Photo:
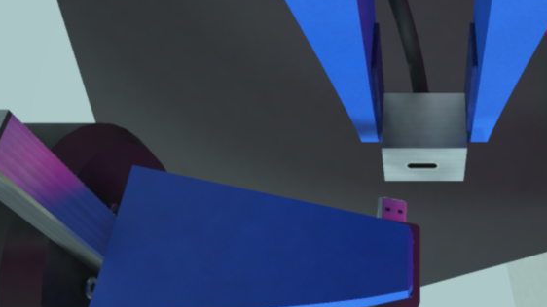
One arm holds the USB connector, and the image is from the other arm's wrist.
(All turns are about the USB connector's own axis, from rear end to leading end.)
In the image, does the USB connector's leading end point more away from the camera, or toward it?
away
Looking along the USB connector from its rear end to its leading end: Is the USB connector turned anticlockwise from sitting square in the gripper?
no
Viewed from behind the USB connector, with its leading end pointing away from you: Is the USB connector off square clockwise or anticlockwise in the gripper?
clockwise
